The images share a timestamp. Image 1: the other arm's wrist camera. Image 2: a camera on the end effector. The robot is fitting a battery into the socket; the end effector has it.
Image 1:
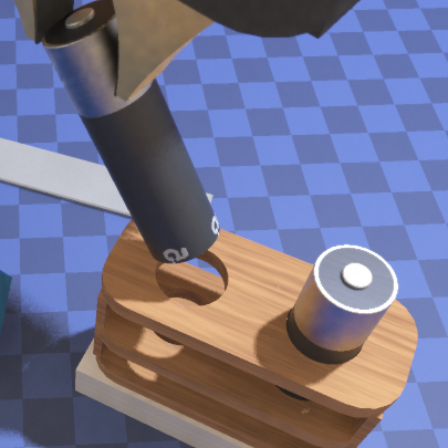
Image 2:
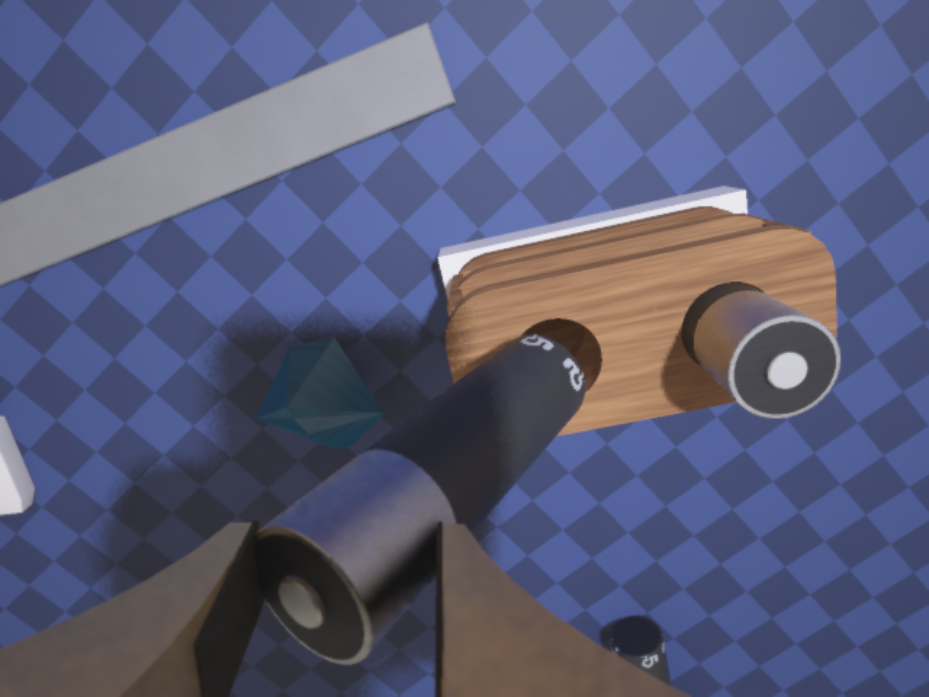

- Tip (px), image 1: x=184, y=238
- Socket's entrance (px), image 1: x=191, y=275
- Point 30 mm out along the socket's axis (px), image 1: x=208, y=211
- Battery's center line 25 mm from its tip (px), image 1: x=152, y=170
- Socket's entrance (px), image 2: x=556, y=362
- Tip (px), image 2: x=539, y=379
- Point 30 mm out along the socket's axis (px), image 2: x=576, y=416
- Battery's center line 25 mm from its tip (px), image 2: x=482, y=433
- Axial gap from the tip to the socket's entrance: 12.8 mm
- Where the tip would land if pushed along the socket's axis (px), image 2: x=534, y=359
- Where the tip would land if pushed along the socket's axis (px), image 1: x=178, y=264
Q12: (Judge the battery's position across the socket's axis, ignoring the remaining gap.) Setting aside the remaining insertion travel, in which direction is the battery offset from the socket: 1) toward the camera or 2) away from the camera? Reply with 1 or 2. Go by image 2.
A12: 1
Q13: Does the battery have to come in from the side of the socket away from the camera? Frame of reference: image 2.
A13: No
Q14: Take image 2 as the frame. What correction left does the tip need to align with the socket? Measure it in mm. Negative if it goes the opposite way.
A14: -4.7
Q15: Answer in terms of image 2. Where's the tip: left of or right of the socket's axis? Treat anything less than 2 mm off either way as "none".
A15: Left
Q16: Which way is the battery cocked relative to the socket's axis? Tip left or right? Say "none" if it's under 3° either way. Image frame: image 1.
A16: Right
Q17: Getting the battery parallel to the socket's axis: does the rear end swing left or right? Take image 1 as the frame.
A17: Right
